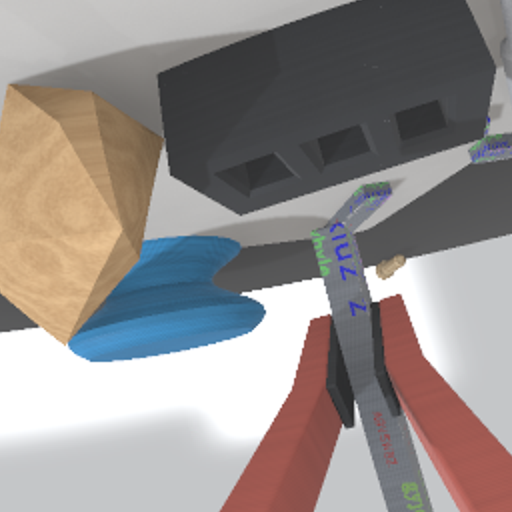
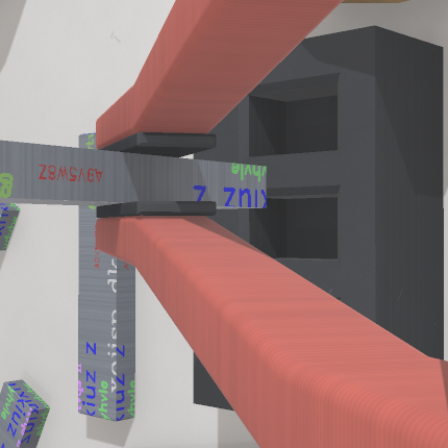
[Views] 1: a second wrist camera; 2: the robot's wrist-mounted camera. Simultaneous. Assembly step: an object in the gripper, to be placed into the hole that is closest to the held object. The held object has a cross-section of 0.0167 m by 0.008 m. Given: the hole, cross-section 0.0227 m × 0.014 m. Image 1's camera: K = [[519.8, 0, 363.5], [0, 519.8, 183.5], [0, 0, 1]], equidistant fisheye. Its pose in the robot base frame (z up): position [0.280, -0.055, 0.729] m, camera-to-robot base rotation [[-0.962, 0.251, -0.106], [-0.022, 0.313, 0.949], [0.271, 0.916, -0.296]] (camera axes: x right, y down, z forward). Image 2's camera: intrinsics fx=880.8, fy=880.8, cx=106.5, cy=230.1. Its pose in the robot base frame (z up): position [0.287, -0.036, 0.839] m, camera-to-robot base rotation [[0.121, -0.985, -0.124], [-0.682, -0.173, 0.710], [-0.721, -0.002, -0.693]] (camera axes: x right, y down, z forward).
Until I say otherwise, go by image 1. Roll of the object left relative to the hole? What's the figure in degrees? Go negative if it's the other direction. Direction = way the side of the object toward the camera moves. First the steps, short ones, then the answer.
Across its tip, its midline runs from [320, 237] to [346, 228]
Matched to the hole, that would run from [320, 237] to [346, 228]
So it's rolled about 0°
Answer: 0
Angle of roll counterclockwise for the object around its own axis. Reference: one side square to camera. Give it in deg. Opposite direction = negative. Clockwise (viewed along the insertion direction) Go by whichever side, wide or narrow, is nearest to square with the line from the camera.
9
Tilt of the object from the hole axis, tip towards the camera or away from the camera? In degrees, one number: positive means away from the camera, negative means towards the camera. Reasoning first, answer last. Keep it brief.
If it were straight, the object would be seen about 77° from end-on
It's seen about 75° from end-on
Its back end leans 77 - 75 = 2° towards the camera, so its tip points away from the camera
Answer: 2
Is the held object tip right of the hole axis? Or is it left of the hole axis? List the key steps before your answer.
Tip at [333, 233], hole at [341, 151]
Gap along the axis ≈ 21.0 mm
Pushed straight in, it lands at [313, 158]
Its miss has a component of 29.5 px left
Scale that way ≈ 3.77 px/mm
Offset = 29.5 / 3.77 = 7.8 mm
Answer: Left
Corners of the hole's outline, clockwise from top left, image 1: [306, 144], [360, 127], [372, 156], [326, 171]
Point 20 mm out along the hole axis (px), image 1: [362, 221]
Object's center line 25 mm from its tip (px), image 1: [359, 328]
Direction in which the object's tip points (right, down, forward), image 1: [-0.26, -0.91, 0.32]
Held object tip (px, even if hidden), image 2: [231, 188]
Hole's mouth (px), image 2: [287, 227]
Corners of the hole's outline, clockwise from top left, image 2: [244, 197], [333, 193], [333, 261], [244, 259]
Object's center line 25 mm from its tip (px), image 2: [147, 183]
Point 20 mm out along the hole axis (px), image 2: [229, 227]
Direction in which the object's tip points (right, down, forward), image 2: [0.70, 0.00, 0.71]
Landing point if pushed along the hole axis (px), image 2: [292, 192]
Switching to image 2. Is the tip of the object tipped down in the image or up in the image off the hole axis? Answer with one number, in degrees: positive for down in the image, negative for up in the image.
0
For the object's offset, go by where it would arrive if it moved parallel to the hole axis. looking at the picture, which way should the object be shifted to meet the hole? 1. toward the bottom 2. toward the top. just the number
1
